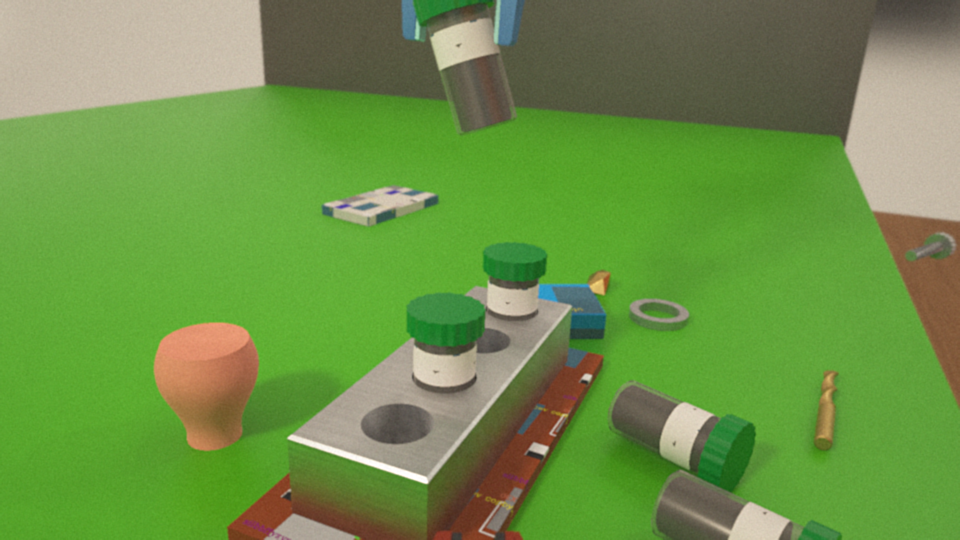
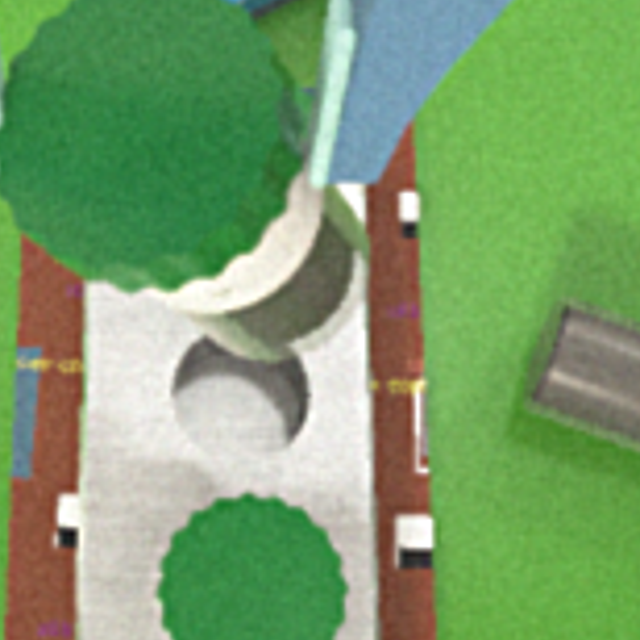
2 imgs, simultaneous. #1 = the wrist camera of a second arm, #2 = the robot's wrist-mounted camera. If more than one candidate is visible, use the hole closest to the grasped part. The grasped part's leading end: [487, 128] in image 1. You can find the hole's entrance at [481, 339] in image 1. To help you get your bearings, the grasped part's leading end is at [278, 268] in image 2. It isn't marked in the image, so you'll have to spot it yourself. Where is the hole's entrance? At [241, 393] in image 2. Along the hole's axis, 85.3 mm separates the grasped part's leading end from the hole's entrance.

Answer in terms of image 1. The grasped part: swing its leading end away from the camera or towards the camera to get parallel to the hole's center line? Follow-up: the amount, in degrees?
away, 9°
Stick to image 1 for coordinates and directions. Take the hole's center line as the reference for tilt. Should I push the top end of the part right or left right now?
Right
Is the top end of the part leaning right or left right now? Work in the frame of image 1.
Left
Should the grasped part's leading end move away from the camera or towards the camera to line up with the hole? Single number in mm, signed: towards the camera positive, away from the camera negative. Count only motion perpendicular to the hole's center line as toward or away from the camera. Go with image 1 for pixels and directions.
-1.7
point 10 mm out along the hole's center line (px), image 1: [482, 317]
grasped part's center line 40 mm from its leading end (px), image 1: [457, 16]
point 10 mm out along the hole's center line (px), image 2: [244, 381]
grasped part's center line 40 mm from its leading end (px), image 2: [163, 151]
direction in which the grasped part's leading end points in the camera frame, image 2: [0.34, 0.33, 0.88]
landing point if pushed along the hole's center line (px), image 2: [239, 404]
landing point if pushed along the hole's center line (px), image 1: [479, 341]
